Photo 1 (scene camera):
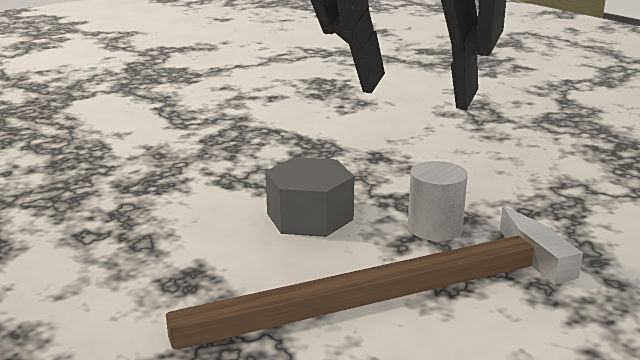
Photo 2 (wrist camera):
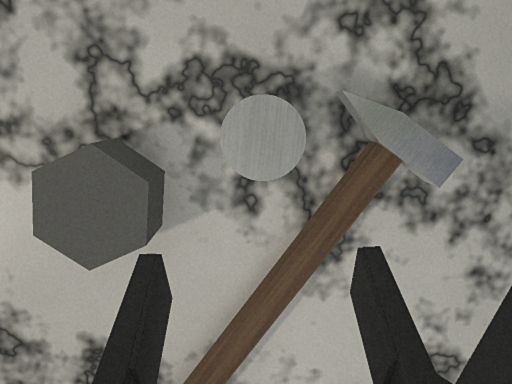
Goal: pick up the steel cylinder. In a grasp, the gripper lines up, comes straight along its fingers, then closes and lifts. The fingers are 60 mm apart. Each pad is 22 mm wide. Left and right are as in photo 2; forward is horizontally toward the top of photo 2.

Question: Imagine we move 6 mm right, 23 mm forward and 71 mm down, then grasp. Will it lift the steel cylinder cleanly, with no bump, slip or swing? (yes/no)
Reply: no
